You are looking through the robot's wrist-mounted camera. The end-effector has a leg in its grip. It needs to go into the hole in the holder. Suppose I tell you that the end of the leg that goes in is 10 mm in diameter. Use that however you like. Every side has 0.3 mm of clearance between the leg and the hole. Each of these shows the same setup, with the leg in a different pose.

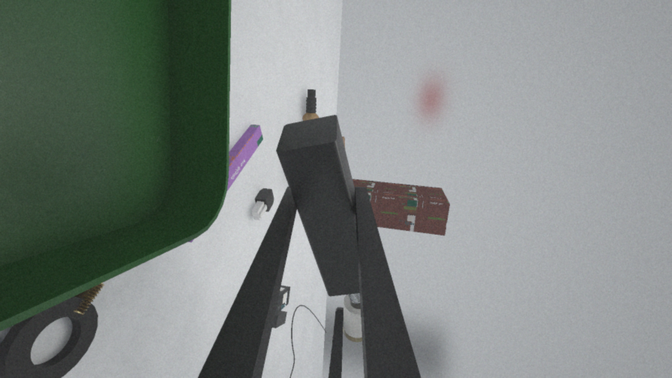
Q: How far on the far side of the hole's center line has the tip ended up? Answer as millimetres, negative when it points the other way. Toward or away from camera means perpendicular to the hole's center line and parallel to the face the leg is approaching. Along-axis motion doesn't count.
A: 1

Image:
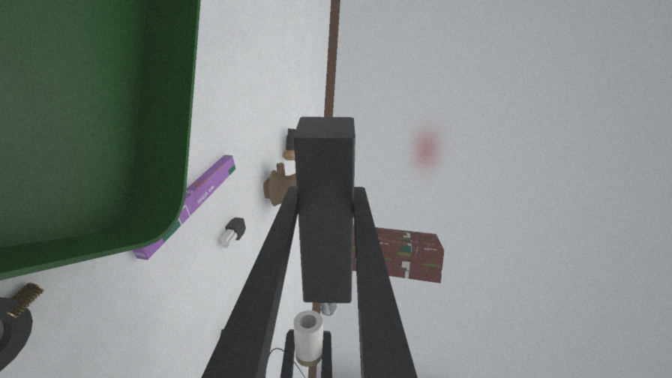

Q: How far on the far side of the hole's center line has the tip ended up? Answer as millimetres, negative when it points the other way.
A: -2

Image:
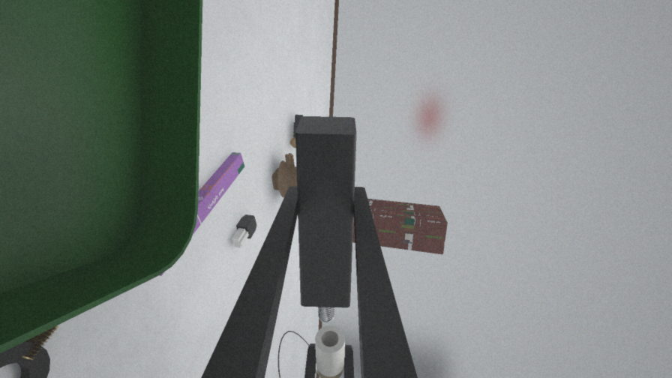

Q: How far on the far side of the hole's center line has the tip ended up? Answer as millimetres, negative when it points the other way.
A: 4

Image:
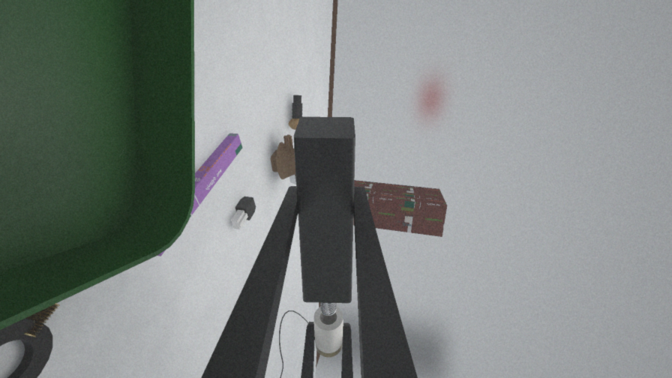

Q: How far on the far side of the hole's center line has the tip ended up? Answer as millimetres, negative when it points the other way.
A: 0

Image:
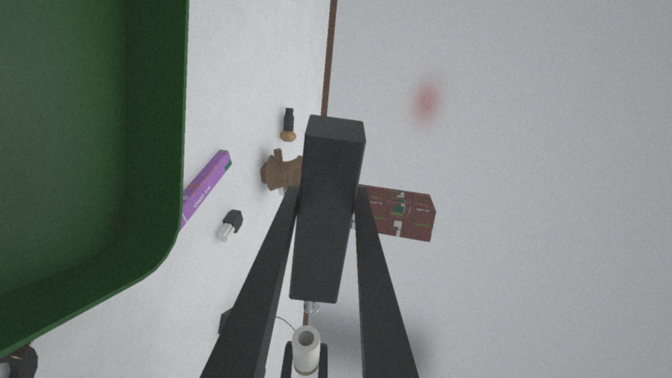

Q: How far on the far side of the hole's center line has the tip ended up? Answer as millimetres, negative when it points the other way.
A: 2
